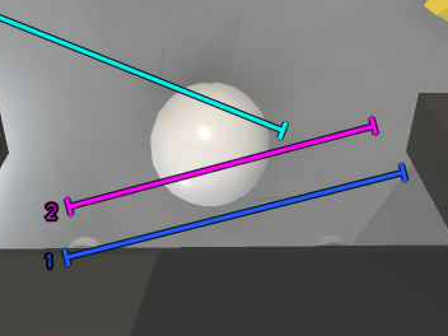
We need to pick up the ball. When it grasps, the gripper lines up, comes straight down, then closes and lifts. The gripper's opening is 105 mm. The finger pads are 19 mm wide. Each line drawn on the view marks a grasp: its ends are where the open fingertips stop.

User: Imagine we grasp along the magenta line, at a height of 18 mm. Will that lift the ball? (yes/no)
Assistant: yes
